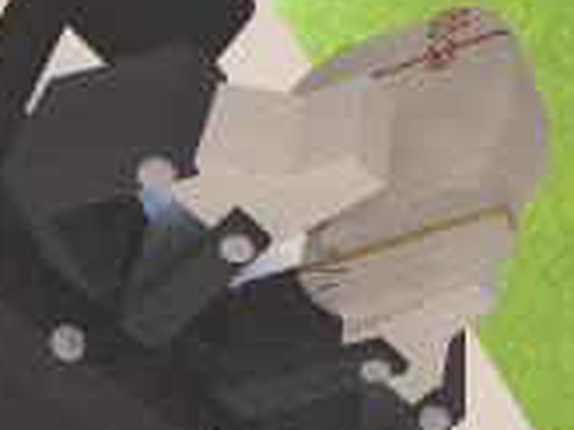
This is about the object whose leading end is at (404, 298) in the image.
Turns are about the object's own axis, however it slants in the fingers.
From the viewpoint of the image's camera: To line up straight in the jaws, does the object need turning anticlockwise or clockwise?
Anticlockwise
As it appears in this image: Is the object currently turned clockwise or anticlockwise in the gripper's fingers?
Clockwise
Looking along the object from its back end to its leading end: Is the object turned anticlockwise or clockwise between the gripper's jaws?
Anticlockwise
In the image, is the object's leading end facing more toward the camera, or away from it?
Toward
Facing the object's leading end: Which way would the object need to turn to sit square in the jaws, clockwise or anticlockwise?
Anticlockwise
